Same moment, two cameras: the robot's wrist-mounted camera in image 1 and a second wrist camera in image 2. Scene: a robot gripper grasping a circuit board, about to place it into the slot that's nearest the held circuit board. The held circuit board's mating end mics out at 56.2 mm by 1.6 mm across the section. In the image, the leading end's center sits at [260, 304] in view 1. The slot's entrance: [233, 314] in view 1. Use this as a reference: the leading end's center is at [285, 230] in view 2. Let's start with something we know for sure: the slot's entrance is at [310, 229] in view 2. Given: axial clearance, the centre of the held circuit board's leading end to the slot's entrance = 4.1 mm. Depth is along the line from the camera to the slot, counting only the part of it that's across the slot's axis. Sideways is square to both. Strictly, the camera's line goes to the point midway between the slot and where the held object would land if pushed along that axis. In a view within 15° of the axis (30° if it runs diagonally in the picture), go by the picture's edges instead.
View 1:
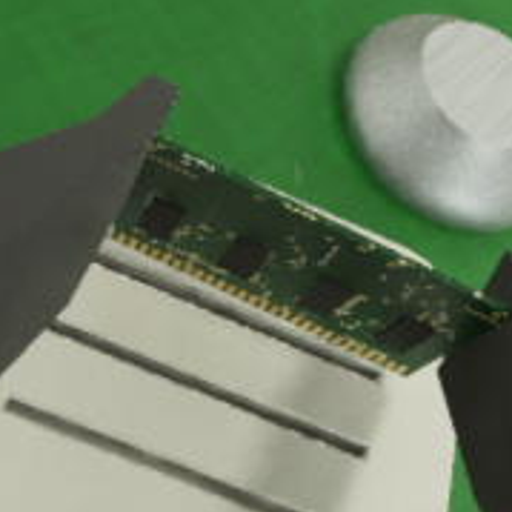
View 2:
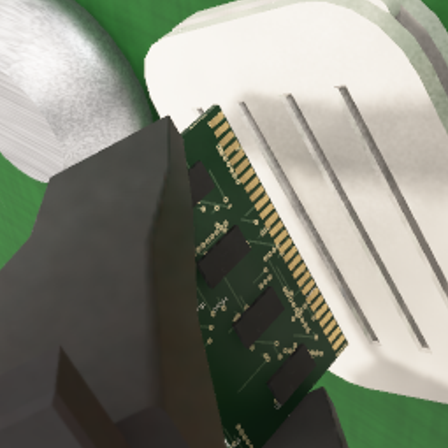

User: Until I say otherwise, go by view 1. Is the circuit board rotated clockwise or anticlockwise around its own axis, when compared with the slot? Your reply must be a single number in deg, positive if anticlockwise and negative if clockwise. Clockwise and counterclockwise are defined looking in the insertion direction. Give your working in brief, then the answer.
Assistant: Across its leading end, its midline runs from [113, 235] to [402, 371]
Matched to the slot, that would run from [110, 241] to [403, 365]
So it's rolled about 2° clockwise
Answer: -2

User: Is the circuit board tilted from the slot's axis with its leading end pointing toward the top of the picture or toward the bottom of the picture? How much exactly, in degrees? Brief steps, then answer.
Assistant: Leading end at [260, 304]
30 mm back along its center line: [326, 238]
If it were straight, that would be at [328, 230]
The difference has a component of 7.6 px toward the bottom of the picture
At about 6.48 px/mm, that's 7.6 / 6.48 = 1.2 mm
Its rear end leans asin(1.2 / 30) = 2° that way, so its leading end points toward the top of the picture
Answer: up, 2°

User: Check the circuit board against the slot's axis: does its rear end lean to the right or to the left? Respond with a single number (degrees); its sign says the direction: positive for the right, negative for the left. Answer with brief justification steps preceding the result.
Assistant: Leading end at [260, 304]
30 mm back along its center line: [326, 238]
If it were straight, that would be at [328, 230]
The difference has a component of 2.3 px to the left
At about 6.54 px/mm, that's 2.3 / 6.54 = 0.4 mm
Its rear end leans asin(0.4 / 30) = 1° that way, so its leading end points to the right
Answer: -1
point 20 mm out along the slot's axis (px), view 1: [273, 269]
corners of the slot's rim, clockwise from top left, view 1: [85, 244], [379, 369], [377, 380], [80, 255]
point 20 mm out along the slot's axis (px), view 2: [243, 297]
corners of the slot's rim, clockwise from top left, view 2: [237, 106], [244, 105], [377, 342], [370, 341]
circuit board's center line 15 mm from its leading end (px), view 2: [236, 281]
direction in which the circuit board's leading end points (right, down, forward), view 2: [0.63, -0.61, 0.48]
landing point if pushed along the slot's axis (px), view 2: [298, 217]
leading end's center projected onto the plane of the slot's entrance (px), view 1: [252, 313]

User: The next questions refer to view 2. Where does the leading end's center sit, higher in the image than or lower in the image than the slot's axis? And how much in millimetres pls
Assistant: higher, 3.3 mm
